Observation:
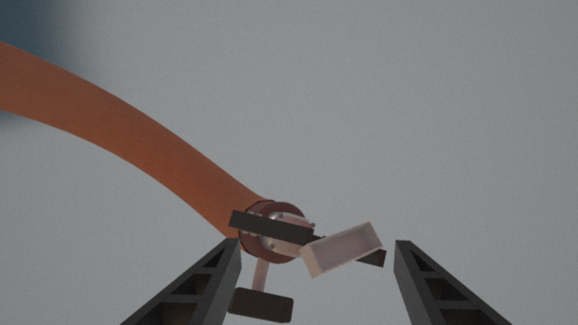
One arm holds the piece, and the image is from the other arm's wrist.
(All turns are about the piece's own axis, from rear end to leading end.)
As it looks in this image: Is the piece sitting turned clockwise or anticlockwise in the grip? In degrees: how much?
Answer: anticlockwise, 32 degrees

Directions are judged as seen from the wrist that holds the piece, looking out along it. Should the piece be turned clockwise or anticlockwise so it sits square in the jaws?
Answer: anticlockwise

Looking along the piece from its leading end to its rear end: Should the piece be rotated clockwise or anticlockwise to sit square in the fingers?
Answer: clockwise
